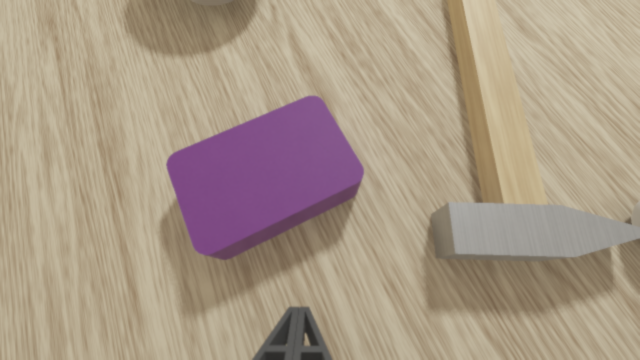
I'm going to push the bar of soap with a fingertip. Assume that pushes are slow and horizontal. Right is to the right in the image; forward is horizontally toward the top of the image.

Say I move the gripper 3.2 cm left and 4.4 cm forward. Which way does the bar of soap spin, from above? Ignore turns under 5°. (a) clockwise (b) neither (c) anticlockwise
a

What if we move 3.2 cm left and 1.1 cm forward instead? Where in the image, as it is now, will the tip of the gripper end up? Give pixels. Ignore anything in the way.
(226, 289)

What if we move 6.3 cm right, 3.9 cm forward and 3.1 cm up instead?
(469, 205)

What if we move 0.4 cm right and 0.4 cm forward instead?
(309, 305)

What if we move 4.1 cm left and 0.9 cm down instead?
(209, 314)
